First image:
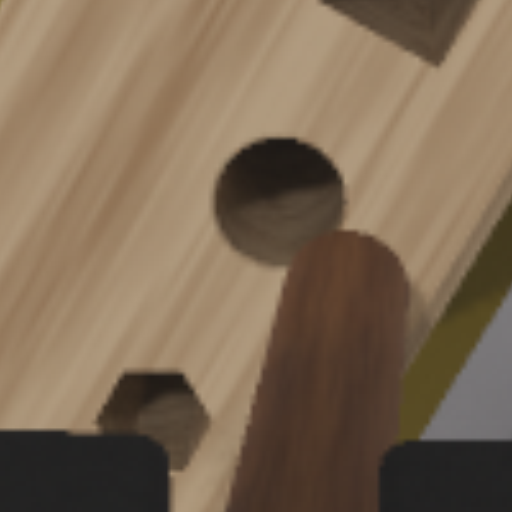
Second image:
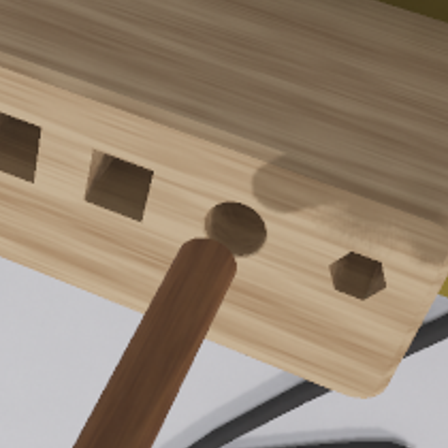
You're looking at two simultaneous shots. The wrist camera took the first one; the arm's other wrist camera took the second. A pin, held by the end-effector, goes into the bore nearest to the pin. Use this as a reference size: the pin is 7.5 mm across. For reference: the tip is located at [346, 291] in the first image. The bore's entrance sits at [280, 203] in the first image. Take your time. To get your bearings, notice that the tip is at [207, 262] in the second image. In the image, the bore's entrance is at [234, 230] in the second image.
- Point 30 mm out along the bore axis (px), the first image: [266, 334]
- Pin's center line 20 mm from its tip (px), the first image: [328, 394]
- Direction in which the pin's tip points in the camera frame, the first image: [0.10, -0.24, 0.97]
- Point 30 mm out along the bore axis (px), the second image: [154, 373]
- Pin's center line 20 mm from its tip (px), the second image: [151, 371]
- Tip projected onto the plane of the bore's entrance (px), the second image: [241, 201]
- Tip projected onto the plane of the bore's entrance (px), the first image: [346, 234]
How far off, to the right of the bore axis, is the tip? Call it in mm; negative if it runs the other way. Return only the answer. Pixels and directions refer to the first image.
4.3
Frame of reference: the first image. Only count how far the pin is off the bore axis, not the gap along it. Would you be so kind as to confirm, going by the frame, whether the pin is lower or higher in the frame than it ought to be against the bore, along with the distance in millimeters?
Lower, 2.1 mm
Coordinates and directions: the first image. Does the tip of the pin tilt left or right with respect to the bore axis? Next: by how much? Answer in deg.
Right, 3 degrees
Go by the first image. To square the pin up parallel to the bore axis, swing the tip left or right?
Left
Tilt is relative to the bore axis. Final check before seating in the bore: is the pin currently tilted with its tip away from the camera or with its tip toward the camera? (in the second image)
It is tilted with its tip 2° toward the camera.
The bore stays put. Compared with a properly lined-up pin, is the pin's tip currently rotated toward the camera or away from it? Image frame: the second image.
The tip is rotated 2° toward the camera.
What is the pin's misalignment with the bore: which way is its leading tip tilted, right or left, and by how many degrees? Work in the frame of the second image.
Left, 2 degrees
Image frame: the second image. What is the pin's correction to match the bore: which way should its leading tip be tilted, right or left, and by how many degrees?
Right, 2 degrees
